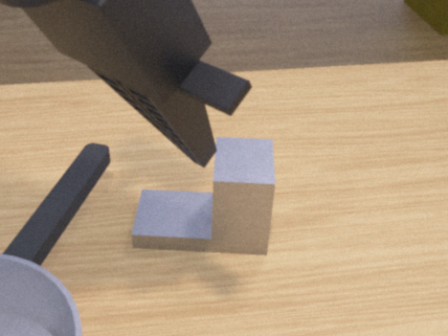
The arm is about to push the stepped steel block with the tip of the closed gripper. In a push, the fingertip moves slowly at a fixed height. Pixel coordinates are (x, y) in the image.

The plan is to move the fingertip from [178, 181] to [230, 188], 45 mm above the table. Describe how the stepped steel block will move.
It slides along with almost no turn.
